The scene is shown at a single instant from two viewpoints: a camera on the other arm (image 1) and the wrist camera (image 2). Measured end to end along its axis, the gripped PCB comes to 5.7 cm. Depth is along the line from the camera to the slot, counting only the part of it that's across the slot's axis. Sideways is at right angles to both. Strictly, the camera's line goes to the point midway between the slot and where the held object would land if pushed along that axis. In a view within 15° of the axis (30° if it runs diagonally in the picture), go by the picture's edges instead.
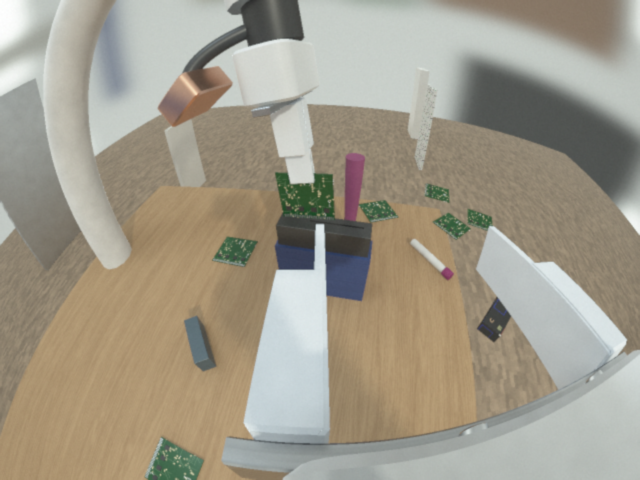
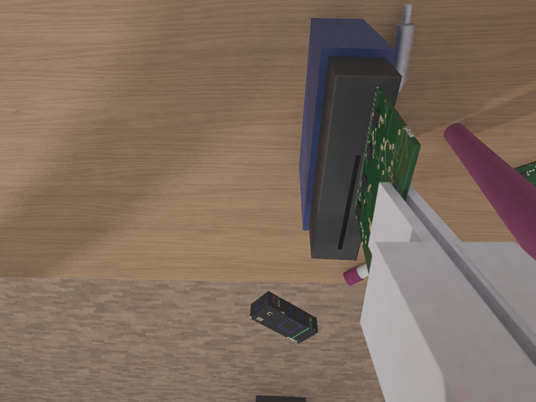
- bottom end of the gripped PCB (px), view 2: [365, 153]
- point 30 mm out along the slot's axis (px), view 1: [337, 201]
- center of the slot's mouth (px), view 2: [348, 207]
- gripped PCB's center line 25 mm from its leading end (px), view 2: [375, 182]
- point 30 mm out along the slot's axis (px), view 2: [358, 249]
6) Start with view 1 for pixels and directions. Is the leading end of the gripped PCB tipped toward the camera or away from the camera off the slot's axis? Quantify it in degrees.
away, 1.9°
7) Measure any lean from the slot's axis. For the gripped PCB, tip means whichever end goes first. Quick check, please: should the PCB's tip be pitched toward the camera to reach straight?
Yes
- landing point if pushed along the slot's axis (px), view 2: [364, 151]
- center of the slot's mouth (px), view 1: [336, 224]
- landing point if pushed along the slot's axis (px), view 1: [308, 219]
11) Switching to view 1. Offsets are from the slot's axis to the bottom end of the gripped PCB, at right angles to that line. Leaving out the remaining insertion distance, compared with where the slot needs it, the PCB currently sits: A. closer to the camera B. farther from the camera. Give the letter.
B
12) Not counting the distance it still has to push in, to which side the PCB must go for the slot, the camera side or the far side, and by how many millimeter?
To the camera side, 9 mm.
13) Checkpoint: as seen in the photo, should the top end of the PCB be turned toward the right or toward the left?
right
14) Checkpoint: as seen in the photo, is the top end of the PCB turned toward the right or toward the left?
left
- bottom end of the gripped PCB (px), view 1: [308, 217]
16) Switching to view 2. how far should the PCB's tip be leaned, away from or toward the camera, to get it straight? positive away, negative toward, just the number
-4.3°
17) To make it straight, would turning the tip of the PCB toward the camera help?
Yes
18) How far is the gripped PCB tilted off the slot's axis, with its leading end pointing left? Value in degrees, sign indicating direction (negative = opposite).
-1.1
